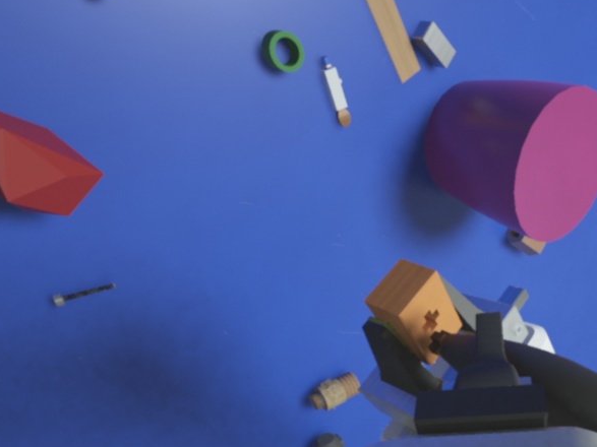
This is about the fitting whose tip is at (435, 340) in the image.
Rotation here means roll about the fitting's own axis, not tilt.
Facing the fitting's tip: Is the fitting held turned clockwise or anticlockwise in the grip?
Clockwise
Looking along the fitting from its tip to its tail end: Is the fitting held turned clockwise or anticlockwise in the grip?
Clockwise
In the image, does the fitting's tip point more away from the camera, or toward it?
Away
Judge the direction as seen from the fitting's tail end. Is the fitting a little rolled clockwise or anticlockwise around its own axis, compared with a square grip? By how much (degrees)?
Anticlockwise, 15°
